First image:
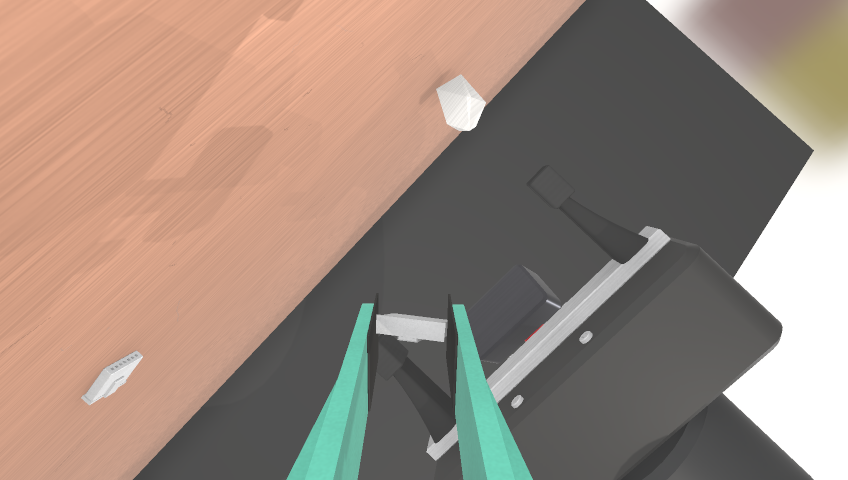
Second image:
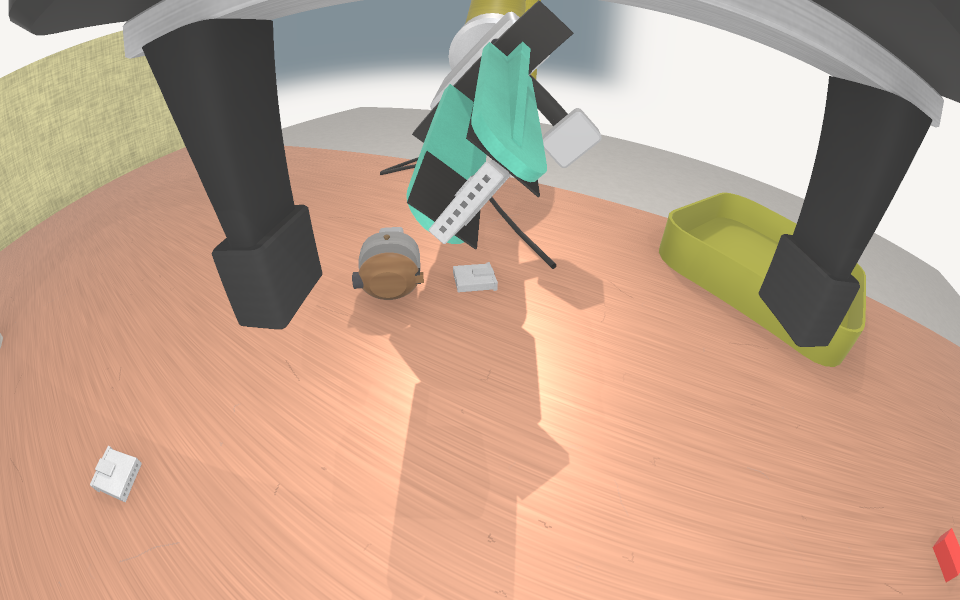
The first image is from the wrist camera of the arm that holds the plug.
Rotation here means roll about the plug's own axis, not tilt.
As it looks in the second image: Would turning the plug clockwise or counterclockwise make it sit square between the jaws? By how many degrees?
Clockwise, 5.9°
